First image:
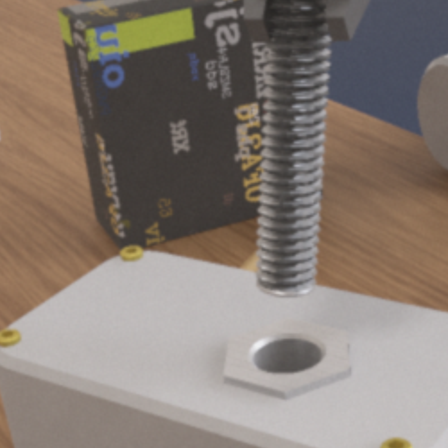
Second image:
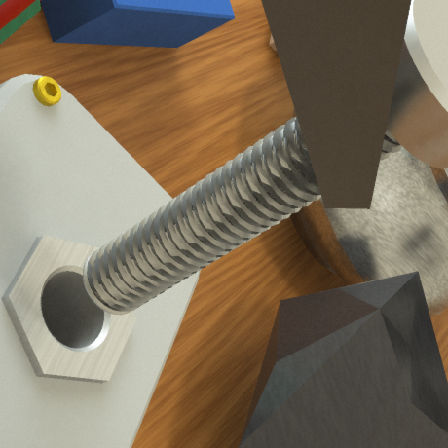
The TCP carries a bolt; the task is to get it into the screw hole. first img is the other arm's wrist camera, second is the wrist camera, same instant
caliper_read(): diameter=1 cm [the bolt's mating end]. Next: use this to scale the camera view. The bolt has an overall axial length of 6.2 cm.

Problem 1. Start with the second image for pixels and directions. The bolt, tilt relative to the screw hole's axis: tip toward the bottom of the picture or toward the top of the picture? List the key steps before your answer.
Tip at (110,283)
50 mm back along its center line: (379,111)
If it were straight, that would be at (414,172)
The difference has a component of 68.6 px toward the top of the picture
At about 8.83 px/mm, that's 68.6 / 8.83 = 7.8 mm
Its rear end leans asin(7.8 / 50) = 9° that way, so its tip points toward the bottom of the picture
Final answer: down
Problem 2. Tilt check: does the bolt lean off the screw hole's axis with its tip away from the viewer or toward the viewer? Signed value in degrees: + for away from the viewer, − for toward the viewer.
2
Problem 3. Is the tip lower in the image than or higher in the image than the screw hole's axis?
higher
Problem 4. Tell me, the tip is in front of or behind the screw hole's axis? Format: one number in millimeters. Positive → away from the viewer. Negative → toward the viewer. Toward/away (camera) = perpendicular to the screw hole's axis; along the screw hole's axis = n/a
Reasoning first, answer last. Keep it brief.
The second image: tip at (110,283), screw hole at (76,308)
The first image: tip at (285,286), screw hole at (287,352)
Let g be the gap along the axis, d the offset away from the second image's camera, and s the offset downward in the second image
s ≈ -1.7 mm
In the second image it looks 5.3 mm out along the axis: 0.68 g + 0.73 d + 0.01 s = 5.3
In the first image it looks 10.8 mm out along the axis: 0.86 g - 0.49 d - 0.17 s = 10.8
Solving: g = 10.7 mm, d = -2.7 mm
Final answer: -2.7
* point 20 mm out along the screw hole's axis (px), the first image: (276,243)
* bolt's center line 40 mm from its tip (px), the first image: (299,34)
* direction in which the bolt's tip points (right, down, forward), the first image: [-0.03, 0.89, 0.45]
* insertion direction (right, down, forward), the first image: [0.11, 0.85, 0.52]
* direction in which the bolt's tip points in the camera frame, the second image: [-0.74, 0.44, 0.51]
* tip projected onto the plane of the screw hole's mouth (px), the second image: (59,301)
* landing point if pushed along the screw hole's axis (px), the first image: (290,342)
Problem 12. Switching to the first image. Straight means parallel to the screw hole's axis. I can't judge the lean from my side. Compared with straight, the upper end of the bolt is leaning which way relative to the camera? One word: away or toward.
away
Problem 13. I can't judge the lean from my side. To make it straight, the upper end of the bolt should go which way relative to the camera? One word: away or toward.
toward
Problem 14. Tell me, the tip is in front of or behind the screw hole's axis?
behind
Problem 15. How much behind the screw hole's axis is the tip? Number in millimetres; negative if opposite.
3.1
